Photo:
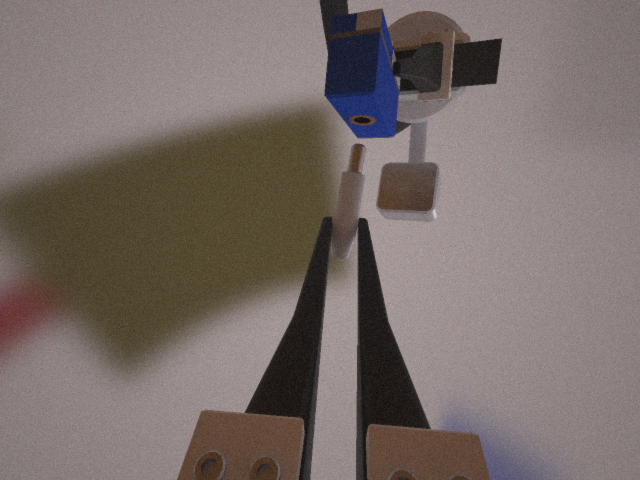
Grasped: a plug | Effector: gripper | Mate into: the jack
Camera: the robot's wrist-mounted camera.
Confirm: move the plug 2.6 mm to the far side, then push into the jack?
No. That move goes the wrong way. Tilt the plug's rear end 5 degrees right, pivoting on its tip. Shift the plug 2.6 mm to the near side. Then slide it straight in.
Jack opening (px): (362, 120)
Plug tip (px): (359, 145)
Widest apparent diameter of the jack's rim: 17 px
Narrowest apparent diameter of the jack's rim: 6 px
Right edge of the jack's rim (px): (370, 120)
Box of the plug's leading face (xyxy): [354, 143, 364, 147]
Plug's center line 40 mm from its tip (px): (340, 252)
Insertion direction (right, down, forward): [0.09, -1.00, 0.01]
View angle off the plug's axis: 73 degrees
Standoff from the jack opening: 8.2 mm
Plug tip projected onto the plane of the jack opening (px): (361, 122)
